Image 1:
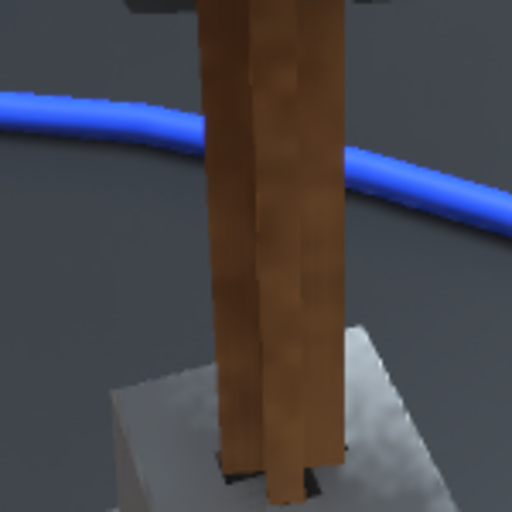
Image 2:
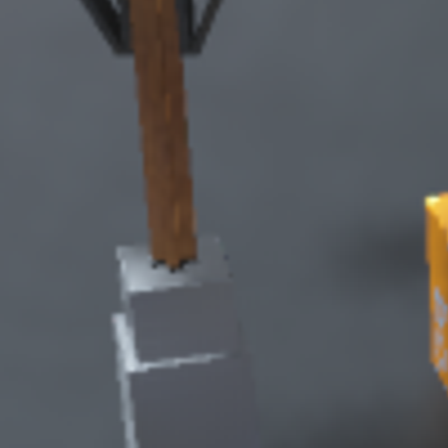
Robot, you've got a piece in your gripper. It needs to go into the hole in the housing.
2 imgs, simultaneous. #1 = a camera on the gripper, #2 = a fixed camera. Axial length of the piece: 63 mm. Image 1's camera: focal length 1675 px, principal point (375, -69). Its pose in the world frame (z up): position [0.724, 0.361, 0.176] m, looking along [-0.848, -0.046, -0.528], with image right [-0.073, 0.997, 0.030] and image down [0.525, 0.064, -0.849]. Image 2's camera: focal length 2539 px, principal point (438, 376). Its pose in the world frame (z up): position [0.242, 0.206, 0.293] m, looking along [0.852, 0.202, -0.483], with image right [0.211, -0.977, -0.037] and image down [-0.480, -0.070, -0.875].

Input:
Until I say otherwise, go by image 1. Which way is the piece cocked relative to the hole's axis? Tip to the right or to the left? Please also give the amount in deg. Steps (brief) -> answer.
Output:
Tip at (282, 460)
30 mm back along its center line: (272, 105)
If it were straight, that would be at (282, 112)
The difference has a component of 10.2 px to the left
At about 16.99 px/mm, that's 10.2 / 16.99 = 0.6 mm
Its upper end leans asin(0.6 / 30) = 1° that way, so its tip points to the right
Answer: right, 1 degree

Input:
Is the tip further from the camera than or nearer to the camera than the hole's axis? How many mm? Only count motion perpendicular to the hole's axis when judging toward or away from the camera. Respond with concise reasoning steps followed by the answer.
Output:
Image 1: tip at (282, 460), hole at (281, 451)
Image 2: tip at (174, 258), hole at (174, 261)
Let g be the gap along the axis, d the offset away from image 1's camera, and s the offset to the right in image 1
s ≈ 0.1 mm
In image 1 it looks -0.6 mm out along the axis: 0.65 g + 0.76 d = -0.6
In image 2 it looks 0.7 mm out along the axis: 0.9 g - 0.43 d + 0.1 s = 0.7
Solving: g = 0.3 mm, d = -1.0 mm
Answer: nearer, 1.0 mm

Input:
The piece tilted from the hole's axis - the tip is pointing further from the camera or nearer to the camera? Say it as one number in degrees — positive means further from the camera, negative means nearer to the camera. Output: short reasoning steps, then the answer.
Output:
If it were straight, the piece would be seen about 41° from end-on
It's seen about 42° from end-on
Its upper end leans 42 - 41 = 1° further from the camera, so its tip points nearer to the camera
Answer: -1

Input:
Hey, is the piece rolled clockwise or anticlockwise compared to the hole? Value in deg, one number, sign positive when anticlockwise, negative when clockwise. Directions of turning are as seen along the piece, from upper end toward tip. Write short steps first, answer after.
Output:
Across its tip, its midline runs from (229, 464) to (335, 456)
Matched to the hole, that would run from (231, 475) to (332, 445)
So it's rolled about 15° clockwise
Answer: -15
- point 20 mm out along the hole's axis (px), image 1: (281, 232)
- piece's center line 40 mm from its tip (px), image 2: (158, 60)
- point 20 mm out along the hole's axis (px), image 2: (164, 163)
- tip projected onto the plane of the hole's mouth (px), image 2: (174, 259)
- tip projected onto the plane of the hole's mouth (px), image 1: (282, 463)

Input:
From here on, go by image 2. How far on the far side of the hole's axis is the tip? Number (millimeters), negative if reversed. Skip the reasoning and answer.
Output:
1.0
